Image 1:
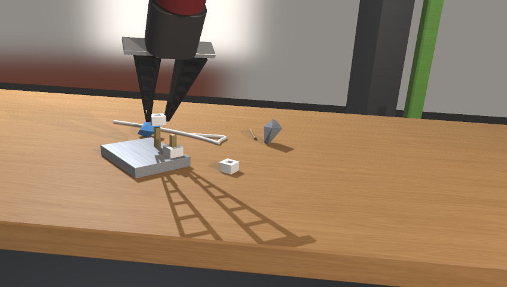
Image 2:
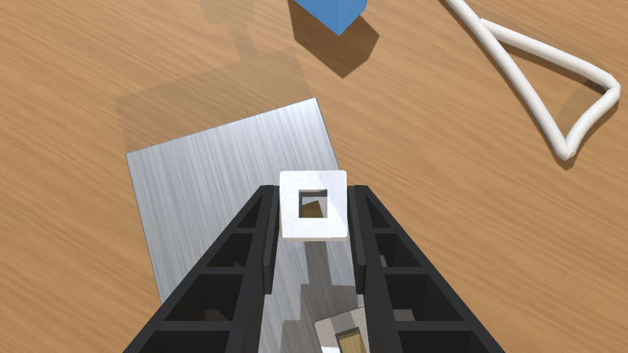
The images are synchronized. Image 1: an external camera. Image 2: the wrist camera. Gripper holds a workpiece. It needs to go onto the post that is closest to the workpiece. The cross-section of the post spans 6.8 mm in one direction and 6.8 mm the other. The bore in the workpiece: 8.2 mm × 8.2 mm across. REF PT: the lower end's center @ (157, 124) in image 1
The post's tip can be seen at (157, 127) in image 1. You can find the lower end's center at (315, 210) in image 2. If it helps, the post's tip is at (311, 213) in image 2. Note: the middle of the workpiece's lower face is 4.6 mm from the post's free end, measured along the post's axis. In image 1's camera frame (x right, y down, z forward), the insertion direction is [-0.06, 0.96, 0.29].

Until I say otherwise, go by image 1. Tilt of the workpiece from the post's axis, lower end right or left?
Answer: Right

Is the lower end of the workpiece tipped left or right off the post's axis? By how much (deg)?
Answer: Right, 2.4°

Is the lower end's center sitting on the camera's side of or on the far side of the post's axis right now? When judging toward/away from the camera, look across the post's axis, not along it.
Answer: Far side

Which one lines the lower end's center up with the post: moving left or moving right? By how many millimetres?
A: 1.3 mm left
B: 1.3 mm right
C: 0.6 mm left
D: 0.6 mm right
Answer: A

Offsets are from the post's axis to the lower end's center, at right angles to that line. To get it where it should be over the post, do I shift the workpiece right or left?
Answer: left

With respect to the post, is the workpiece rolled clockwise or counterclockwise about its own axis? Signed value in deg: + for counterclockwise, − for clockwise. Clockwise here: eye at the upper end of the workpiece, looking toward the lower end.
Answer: -17.3
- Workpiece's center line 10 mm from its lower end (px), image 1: (157, 116)
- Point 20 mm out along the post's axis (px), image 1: (156, 113)
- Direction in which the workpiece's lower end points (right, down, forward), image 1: [-0.02, 0.95, 0.31]
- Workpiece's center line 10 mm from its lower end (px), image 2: (313, 204)
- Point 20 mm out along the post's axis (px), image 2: (309, 203)
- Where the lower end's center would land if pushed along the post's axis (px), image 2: (315, 212)
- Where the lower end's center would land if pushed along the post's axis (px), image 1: (158, 127)
